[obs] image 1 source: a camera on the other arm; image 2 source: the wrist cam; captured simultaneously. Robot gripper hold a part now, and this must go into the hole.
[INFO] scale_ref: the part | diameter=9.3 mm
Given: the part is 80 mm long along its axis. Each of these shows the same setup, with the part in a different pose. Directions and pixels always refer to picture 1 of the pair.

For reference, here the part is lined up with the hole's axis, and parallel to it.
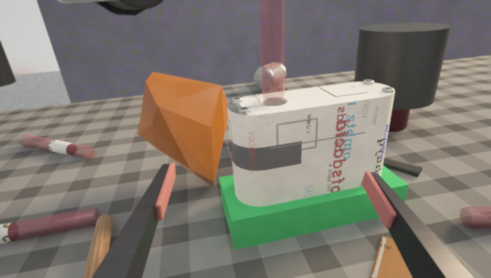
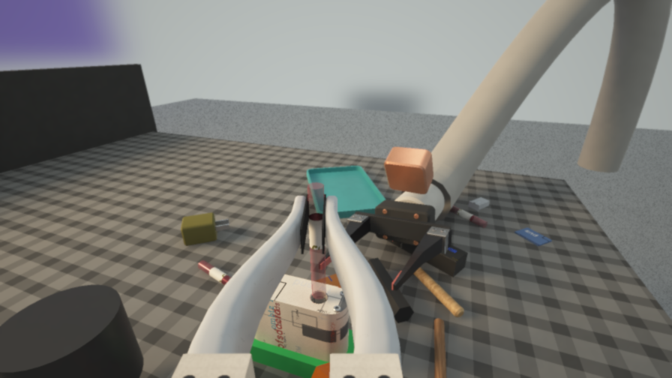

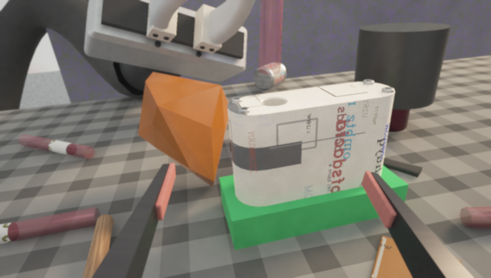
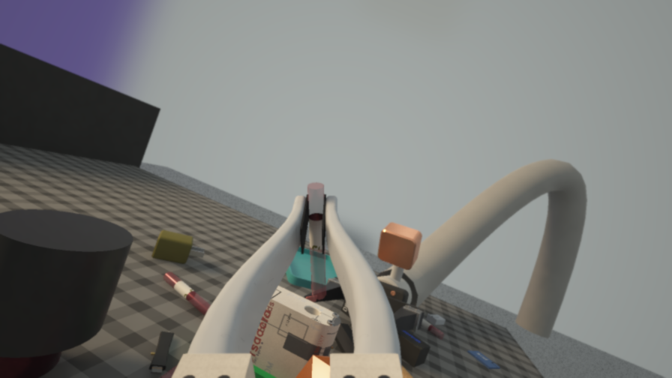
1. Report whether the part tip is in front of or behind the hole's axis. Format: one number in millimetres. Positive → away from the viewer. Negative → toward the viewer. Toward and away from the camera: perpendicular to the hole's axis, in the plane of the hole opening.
2

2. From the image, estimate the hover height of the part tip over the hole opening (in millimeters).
12 mm

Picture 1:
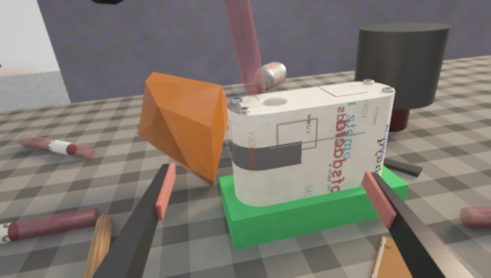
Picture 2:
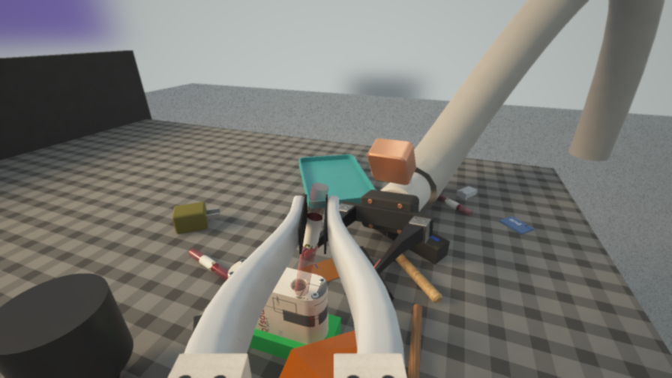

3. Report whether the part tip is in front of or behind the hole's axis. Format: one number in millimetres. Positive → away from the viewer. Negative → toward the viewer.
6

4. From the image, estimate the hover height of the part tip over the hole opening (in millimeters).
3 mm
